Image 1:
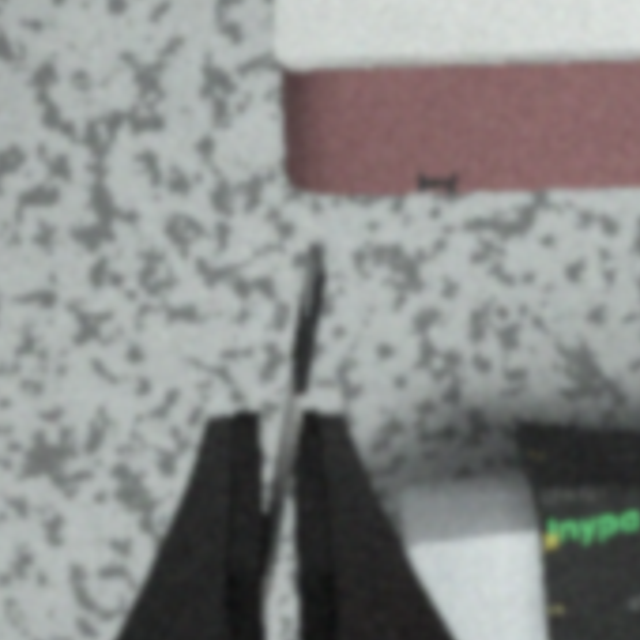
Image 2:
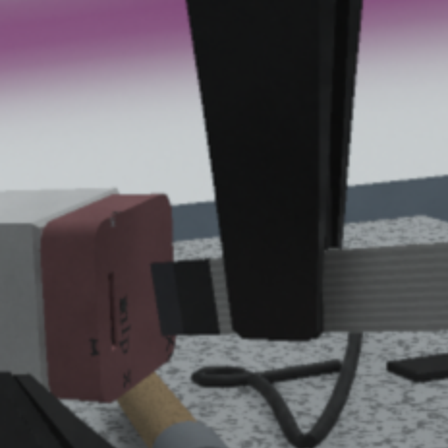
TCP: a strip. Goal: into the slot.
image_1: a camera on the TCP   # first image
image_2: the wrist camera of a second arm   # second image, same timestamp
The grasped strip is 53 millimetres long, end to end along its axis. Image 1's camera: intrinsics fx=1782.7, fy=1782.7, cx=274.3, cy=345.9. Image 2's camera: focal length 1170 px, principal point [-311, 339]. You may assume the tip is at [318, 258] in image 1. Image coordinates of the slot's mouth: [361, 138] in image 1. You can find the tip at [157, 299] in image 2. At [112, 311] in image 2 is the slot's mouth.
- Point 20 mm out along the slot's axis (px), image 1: [363, 365]
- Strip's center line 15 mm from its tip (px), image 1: [288, 432]
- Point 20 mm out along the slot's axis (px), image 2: [236, 316]
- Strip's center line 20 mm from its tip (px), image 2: [280, 293]
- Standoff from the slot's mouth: 9.0 mm
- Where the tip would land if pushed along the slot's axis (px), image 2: [102, 297]
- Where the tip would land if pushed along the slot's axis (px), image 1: [316, 150]

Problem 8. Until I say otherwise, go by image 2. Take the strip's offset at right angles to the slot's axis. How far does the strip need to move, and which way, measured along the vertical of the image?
2.3 mm toward the bottom

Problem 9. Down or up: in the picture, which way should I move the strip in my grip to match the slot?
down

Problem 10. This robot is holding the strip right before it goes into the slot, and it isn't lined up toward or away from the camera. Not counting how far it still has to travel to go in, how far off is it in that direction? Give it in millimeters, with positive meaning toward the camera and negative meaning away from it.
+4.5 mm

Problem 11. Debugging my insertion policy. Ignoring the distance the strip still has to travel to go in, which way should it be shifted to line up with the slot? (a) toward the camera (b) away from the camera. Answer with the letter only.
b

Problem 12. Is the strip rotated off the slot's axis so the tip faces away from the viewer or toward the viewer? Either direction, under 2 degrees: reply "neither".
Away

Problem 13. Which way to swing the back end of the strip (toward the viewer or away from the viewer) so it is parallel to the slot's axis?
Away

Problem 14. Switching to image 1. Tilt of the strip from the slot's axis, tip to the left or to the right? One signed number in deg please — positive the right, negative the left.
10.4

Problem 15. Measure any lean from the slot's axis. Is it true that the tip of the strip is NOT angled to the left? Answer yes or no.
yes

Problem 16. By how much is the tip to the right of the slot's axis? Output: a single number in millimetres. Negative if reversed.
-3.7

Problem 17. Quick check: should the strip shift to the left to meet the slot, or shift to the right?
It should shift to the right.
